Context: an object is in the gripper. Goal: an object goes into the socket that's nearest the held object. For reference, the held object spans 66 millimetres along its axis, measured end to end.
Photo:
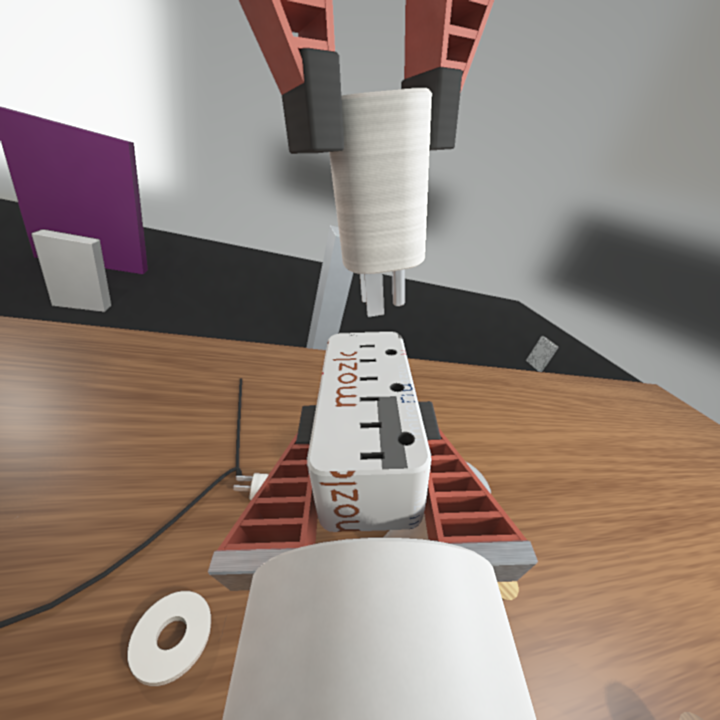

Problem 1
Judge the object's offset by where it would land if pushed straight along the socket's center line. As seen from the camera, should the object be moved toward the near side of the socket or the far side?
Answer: far
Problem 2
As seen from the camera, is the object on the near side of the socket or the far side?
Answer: near
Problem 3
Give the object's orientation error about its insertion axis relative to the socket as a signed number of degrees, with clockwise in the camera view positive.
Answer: -8.7°
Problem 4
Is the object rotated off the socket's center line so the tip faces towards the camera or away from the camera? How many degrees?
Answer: away, 4.8°
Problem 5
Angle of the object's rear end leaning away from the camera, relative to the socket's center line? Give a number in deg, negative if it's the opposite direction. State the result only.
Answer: -4.8
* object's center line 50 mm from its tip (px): (378, 163)
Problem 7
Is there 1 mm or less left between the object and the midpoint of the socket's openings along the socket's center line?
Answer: no
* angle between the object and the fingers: 5.5°
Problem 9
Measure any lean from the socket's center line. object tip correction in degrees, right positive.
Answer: -2.5
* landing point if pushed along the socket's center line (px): (384, 356)
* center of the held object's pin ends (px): (384, 305)
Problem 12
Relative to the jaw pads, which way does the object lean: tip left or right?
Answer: right
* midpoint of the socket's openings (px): (378, 352)
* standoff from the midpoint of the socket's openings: 24.9 mm
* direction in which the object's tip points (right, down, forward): [0.08, 0.80, 0.60]
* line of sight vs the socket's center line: 57.9°
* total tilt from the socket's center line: 5.4°
